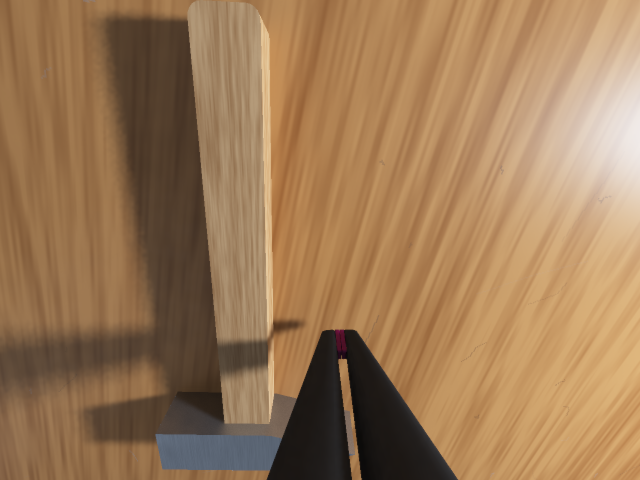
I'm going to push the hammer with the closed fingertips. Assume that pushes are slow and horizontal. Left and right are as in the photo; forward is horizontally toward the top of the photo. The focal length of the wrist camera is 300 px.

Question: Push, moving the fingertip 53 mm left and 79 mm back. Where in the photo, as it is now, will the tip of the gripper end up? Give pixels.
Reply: [237, 455]

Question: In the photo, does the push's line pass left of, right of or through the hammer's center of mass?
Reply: Right of it

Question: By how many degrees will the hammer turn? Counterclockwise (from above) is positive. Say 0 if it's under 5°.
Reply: -19

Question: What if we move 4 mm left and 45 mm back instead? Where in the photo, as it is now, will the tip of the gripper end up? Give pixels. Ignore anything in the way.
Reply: [328, 407]

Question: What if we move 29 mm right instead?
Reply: [402, 332]
